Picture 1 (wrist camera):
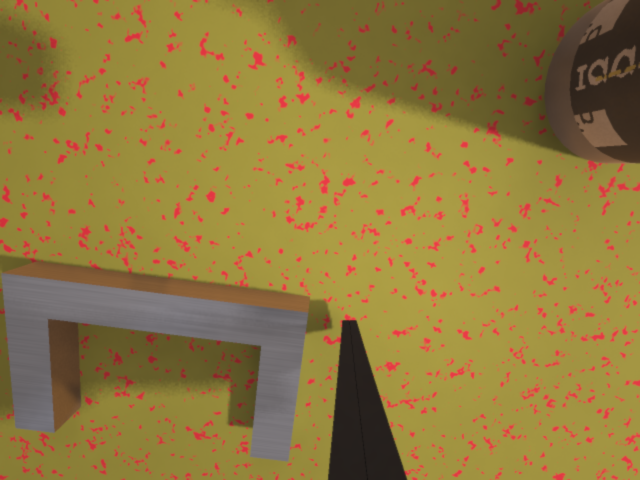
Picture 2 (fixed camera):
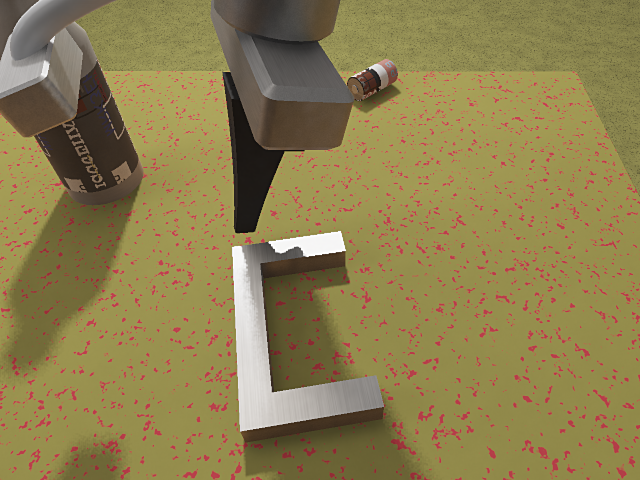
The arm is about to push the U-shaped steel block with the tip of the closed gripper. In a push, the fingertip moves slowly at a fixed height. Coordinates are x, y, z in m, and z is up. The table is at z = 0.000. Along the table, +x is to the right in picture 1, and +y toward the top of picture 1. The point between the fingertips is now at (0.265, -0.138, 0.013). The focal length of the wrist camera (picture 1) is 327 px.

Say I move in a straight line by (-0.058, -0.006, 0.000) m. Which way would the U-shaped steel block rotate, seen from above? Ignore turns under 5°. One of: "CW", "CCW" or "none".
none

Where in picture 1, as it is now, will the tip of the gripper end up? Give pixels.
(225, 340)
